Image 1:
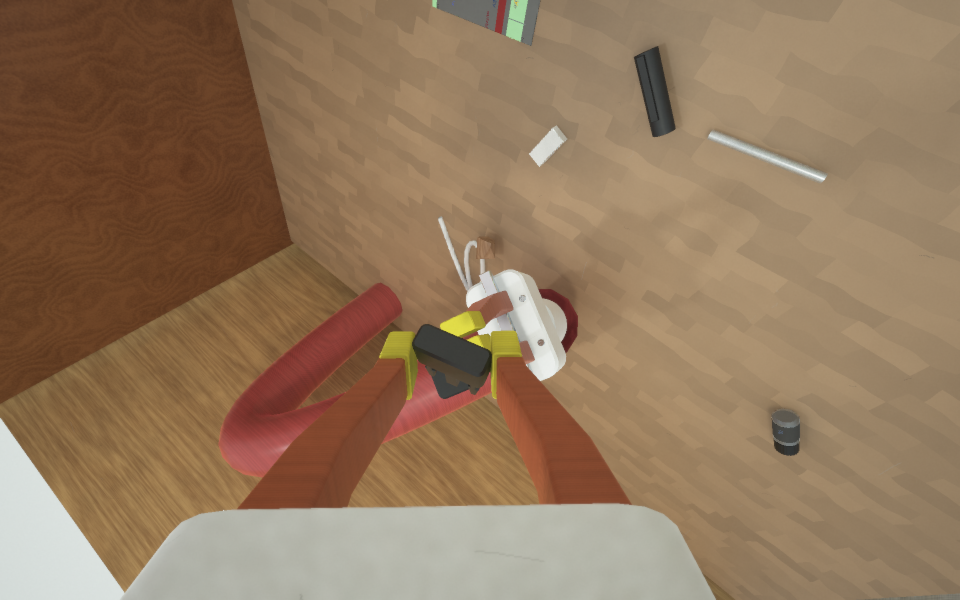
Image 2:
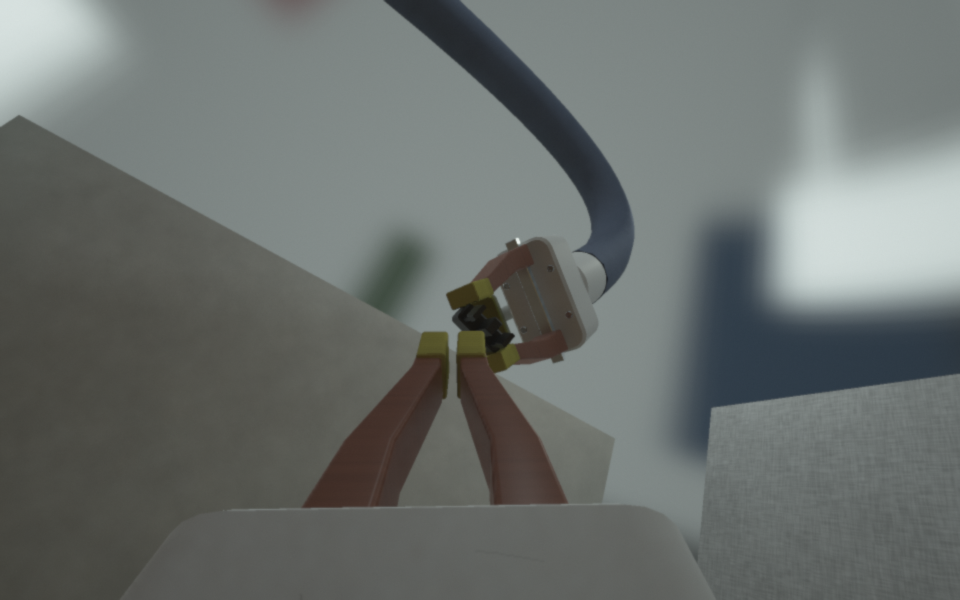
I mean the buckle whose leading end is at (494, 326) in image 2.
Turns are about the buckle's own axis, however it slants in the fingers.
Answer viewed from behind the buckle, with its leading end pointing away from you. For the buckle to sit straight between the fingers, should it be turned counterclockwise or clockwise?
counterclockwise
